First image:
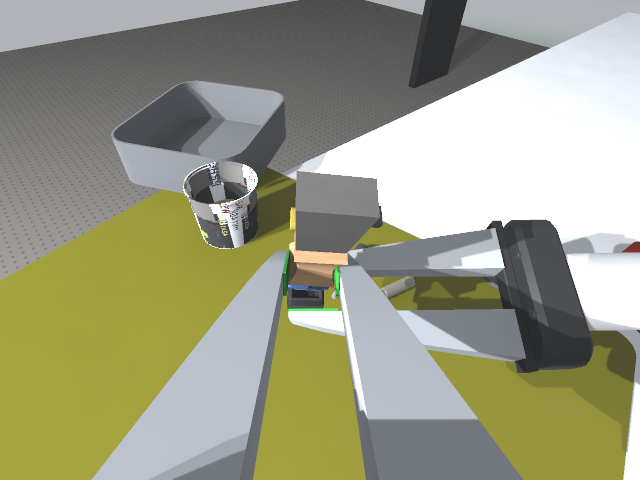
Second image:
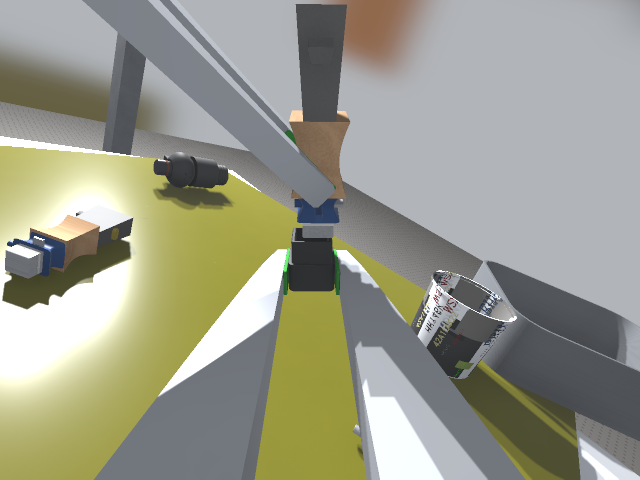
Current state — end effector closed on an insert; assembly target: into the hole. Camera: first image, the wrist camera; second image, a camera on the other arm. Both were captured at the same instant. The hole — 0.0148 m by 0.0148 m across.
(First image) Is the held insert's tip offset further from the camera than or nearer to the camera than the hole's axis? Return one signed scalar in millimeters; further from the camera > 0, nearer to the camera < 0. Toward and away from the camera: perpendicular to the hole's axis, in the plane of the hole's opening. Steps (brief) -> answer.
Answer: The first image: tip at (306,278), hole at (306,284)
The second image: tip at (317,231), hole at (311,234)
Let g be the gap along the axis, d the offset away from the first image's camera, and s the offset to the right in the first image
s ≈ -0.3 mm
In the first image it looks 3.0 mm out along the axis: 0.32 g + 0.95 d = 3.0
In the second image it looks 1.4 mm out along the axis: 0.92 g - 0.02 d - 0.39 s = 1.4
Solving: g = 1.5 mm, d = 2.7 mm
So: 2.7
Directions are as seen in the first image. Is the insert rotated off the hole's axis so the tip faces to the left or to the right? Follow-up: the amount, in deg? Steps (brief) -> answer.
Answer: Tip at (306,278)
50 mm back along its center line: (321,239)
If it were straight, that would be at (309,238)
The difference has a component of 11.4 px to the right
At about 2.38 px/mm, that's 11.4 / 2.38 = 4.8 mm
Its tail end leans asin(4.8 / 50) = 6° that way, so its tip points to the left
So: left, 6°
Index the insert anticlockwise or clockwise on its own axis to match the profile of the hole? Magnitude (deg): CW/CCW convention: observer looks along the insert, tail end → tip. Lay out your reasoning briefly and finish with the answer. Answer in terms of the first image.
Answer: Across its tip, its midline runs from (294,278) to (317,279)
Matched to the hole, that would run from (294,278) to (317,279)
So it's rolled about 0°
So: 0°
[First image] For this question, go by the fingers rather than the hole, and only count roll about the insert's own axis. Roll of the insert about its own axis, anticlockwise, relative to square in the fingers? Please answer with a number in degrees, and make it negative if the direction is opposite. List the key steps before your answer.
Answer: Across its tip, its midline runs from (294,278) to (317,279)
Square in the fingers, that would run from (294,278) to (317,279)
So it's rolled about 0°
So: 0
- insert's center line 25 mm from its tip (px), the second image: (318,178)
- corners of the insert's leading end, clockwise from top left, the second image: (304,224), (331,224), (332,238), (303,237)
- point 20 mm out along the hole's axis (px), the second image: (312,191)
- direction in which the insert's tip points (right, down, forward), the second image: [-0.01, 0.86, 0.50]
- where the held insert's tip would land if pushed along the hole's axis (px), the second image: (317,234)
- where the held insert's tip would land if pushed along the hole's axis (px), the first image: (306,279)
